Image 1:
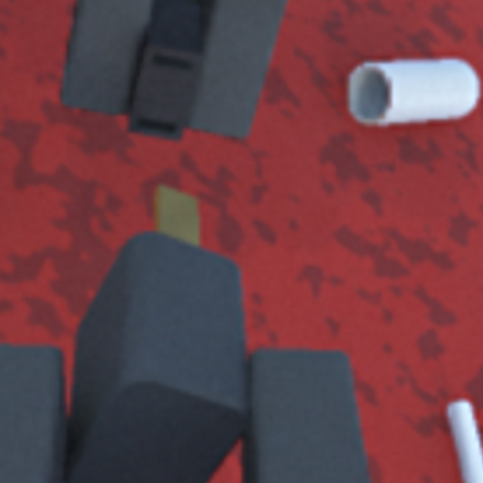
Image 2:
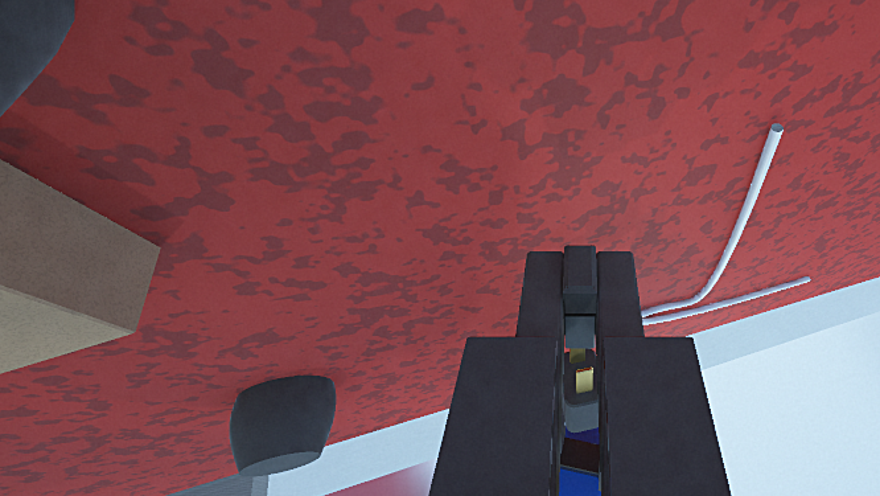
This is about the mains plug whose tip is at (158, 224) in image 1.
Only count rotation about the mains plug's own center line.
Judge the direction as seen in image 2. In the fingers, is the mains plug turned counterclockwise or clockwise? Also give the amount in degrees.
counterclockwise, 24°
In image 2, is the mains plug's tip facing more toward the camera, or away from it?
toward
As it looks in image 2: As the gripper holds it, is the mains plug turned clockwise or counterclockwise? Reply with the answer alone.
counterclockwise
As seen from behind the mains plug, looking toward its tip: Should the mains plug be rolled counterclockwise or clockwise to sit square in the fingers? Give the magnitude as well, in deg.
counterclockwise, 24°
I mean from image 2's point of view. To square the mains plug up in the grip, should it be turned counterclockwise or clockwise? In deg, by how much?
clockwise, 24°
